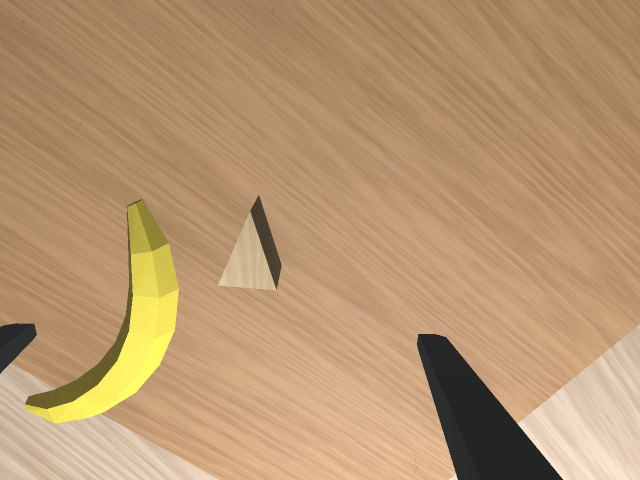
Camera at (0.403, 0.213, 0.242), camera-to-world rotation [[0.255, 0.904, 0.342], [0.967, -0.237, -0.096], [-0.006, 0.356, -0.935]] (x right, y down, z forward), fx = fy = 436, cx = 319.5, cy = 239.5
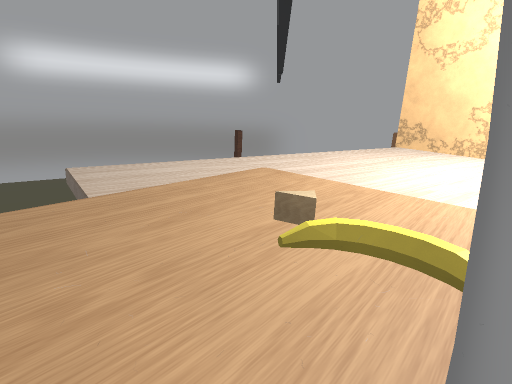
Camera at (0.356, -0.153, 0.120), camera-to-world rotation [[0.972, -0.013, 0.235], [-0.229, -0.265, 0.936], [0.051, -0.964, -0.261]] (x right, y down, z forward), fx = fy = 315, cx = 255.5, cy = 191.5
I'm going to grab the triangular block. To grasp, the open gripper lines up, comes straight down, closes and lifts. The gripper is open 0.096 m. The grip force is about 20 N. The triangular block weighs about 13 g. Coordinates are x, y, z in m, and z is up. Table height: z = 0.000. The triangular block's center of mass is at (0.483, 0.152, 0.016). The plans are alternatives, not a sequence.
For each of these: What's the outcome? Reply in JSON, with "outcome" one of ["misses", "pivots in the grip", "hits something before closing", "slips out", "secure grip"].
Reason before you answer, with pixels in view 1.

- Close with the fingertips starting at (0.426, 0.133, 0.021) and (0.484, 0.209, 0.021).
Open fingertips: (181, 162) and (353, 230)
Their height above the table: 0.021 m
Way in: clear.
Between the pads: nothing. They close 0.005 m to the side of it.
Answer: {"outcome": "misses"}

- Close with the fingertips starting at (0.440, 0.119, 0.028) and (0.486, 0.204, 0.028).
Open fingertips: (162, 199) and (345, 241)
Their height above the table: 0.028 m
Way in: clear.
The fingers overlap it by 0.004 m from their tips.
Width at the pads: 0.005 m
Once gripped, the pads press on it about 20° from head-on.
Weight: about 13 g
Center of mass: (252, 251), 0.023 m horizontally from the middle of where it's gripped
The pads can hold that.
Answer: {"outcome": "secure grip"}

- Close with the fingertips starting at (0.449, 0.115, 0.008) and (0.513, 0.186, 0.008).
Open fingertips: (173, 206) and (326, 277)
Their height above the table: 0.008 m
Way in: clear.
The fingers overlap it by 0.025 m from their tips.
Width at the pads: 0.022 m
Once gripped, the pads press on it about 20° from head-on.
Weight: about 13 g
Center of mass: (252, 251), 0.002 m horizontally from the middle of where it's gripped
The pads can hold that.
Answer: {"outcome": "secure grip"}

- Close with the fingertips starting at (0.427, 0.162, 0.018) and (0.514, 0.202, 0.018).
Open fingertips: (237, 148) and (353, 279)
Their height above the table: 0.018 m
Way in: clear.
Between the pads: nothing. They close 0.011 m to the side of it.
Answer: {"outcome": "misses"}

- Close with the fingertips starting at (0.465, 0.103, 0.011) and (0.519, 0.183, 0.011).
Open fingertips: (163, 239) and (322, 289)
Their height above the table: 0.011 m
Way in: a finger hits the banana at (149, 243).
Answer: {"outcome": "hits something before closing"}
